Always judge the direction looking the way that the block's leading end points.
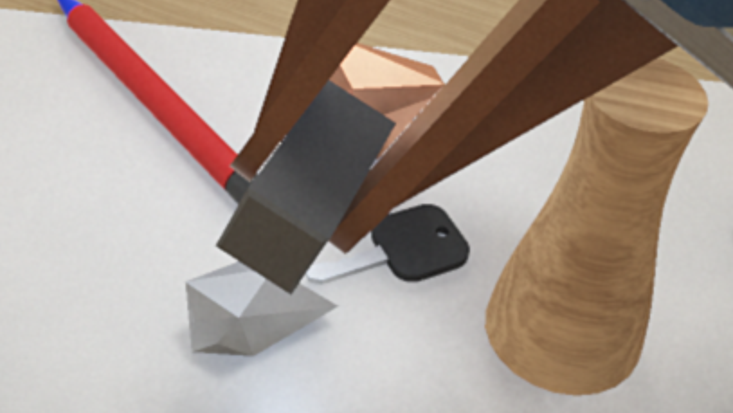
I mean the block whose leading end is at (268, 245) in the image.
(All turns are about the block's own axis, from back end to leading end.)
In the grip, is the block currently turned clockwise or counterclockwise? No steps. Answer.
clockwise
